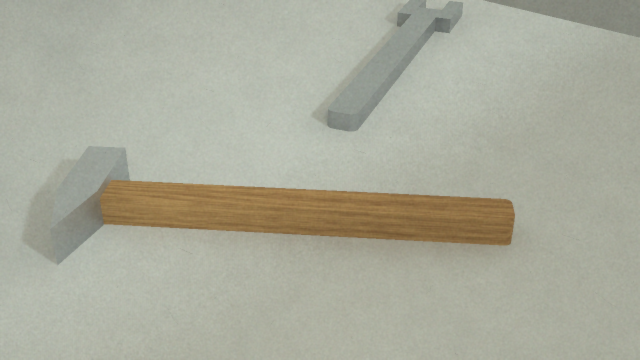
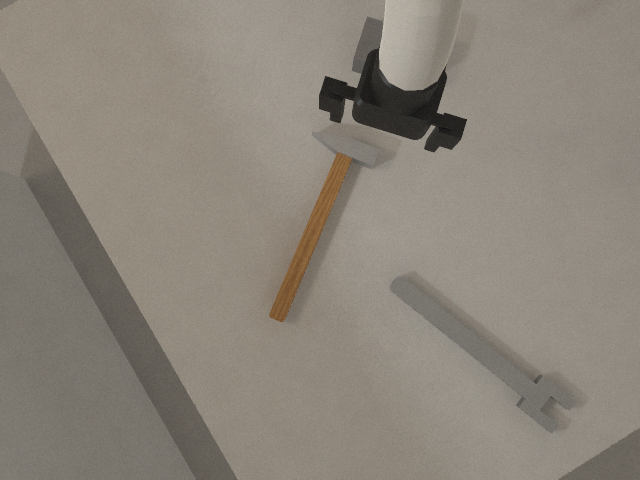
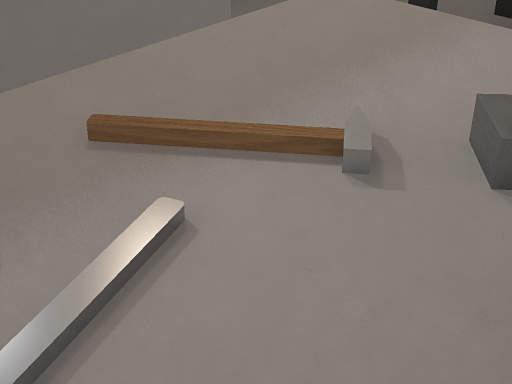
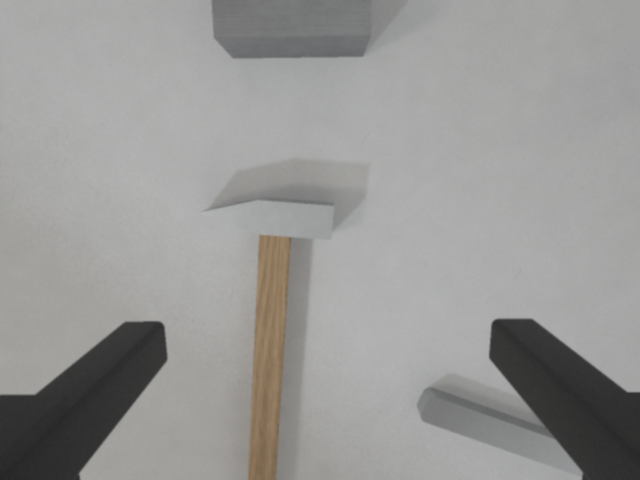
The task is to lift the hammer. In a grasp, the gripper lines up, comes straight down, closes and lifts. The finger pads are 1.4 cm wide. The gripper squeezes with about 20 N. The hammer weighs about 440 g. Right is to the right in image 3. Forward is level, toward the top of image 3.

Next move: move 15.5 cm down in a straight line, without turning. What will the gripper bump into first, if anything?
Nothing
